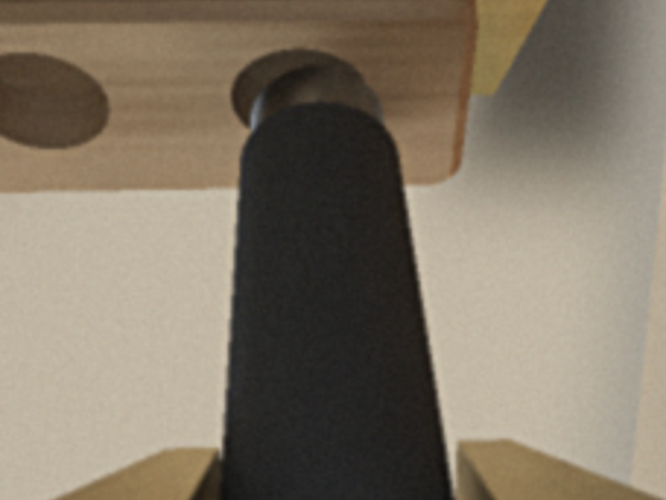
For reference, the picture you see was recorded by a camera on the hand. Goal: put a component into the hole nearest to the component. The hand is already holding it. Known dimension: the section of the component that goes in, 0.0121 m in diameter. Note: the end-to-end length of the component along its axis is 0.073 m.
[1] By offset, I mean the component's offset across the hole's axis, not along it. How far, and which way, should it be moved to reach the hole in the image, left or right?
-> 2 mm left
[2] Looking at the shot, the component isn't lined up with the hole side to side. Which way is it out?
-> Right
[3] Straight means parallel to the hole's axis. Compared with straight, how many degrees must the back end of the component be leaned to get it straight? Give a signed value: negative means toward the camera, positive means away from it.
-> +8.6°
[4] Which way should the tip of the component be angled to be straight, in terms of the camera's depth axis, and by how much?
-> Toward the camera, 8.6°
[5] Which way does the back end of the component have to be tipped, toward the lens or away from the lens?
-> Away from the lens
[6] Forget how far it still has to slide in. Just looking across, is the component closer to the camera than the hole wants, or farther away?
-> farther away
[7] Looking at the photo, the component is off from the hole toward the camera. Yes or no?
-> No
